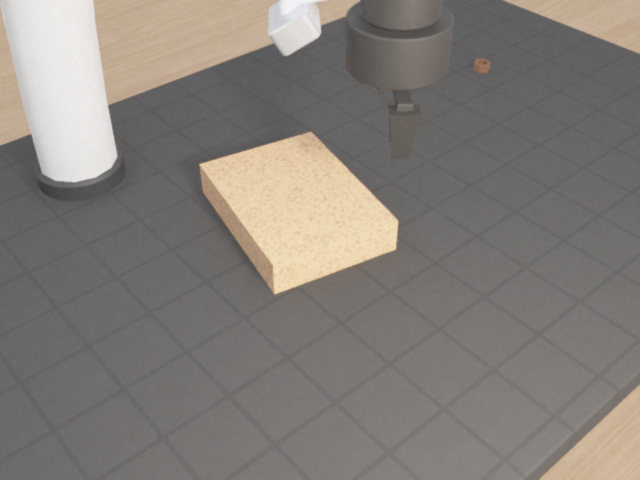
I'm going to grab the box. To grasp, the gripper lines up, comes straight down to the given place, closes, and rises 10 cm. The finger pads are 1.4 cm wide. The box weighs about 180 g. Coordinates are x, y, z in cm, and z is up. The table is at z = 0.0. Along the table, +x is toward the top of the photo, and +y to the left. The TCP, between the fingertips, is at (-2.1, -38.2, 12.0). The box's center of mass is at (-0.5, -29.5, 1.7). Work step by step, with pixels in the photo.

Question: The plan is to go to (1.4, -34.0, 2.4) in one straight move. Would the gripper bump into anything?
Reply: Path of the gripper's tip: (392, 122) to (340, 188)
Height above the table: 12.0 cm to 2.4 cm
After 9.9 cm, a finger hits the box at (356, 214).
Answer: Yes
